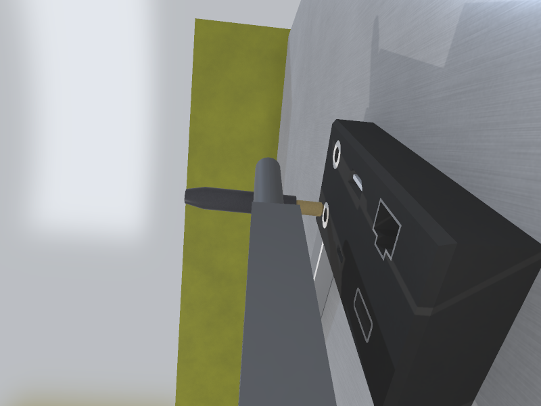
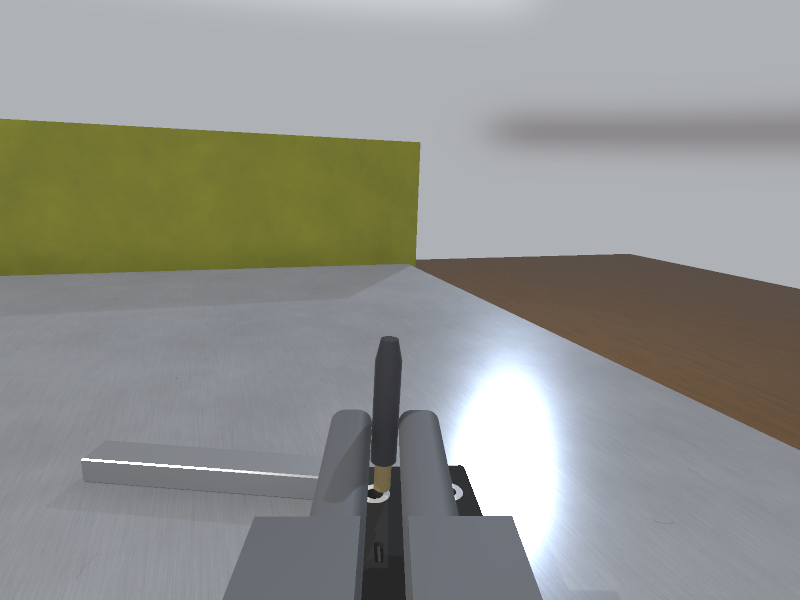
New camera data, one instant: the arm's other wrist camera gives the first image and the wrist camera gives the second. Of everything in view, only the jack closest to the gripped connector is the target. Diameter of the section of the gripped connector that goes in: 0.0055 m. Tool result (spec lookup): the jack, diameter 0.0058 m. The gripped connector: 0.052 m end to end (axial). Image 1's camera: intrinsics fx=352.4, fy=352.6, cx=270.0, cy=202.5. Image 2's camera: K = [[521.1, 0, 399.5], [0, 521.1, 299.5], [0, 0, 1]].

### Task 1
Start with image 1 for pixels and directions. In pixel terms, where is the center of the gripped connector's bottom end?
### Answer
(322, 209)

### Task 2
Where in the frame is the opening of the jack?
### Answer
(325, 215)

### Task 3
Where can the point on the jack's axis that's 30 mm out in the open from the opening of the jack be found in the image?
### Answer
(248, 209)

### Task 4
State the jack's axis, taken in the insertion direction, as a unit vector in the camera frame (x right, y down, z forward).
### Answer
[0.99, 0.08, 0.07]

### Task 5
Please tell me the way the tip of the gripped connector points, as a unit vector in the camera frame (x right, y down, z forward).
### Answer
[0.99, 0.10, 0.08]

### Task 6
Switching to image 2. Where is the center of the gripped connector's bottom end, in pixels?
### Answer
(381, 489)

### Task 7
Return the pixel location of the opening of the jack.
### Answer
(374, 493)

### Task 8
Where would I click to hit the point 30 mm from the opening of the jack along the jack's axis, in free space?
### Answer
(376, 410)

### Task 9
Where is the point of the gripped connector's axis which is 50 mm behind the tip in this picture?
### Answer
(389, 346)

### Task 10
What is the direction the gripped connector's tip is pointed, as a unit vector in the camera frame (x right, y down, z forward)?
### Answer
[-0.06, 0.97, 0.24]

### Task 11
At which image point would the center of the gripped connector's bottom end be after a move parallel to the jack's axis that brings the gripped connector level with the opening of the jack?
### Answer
(381, 493)

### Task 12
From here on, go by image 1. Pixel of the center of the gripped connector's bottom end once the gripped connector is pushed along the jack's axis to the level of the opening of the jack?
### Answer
(326, 209)

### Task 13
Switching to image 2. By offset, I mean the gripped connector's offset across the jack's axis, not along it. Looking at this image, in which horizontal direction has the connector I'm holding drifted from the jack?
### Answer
To the right.
